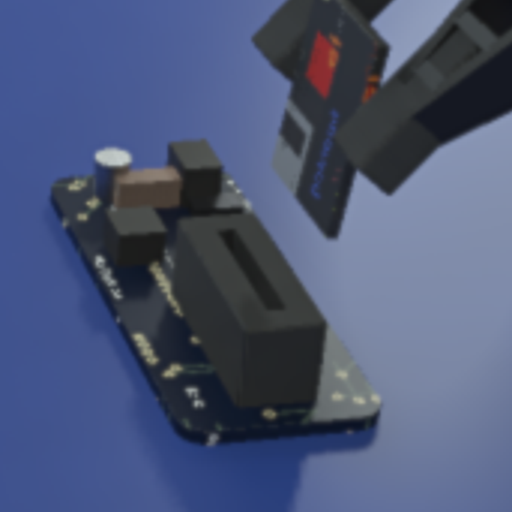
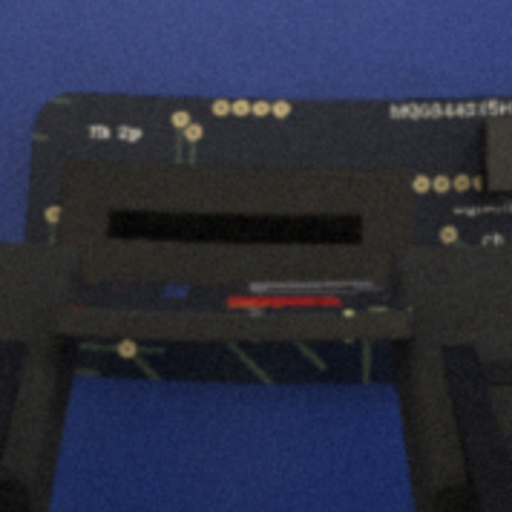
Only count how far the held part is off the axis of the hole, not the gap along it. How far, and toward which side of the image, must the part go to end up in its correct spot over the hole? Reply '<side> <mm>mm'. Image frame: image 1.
left 7mm

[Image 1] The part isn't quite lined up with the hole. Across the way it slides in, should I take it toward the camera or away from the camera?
toward

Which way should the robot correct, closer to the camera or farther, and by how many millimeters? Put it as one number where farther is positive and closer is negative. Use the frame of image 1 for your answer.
-3 mm

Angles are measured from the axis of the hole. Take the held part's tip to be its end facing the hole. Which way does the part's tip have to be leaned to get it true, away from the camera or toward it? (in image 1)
Away

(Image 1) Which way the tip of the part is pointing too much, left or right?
It points too much to the left.

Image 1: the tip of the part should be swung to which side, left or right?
right

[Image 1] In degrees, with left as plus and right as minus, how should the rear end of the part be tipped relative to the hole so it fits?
+7.1°
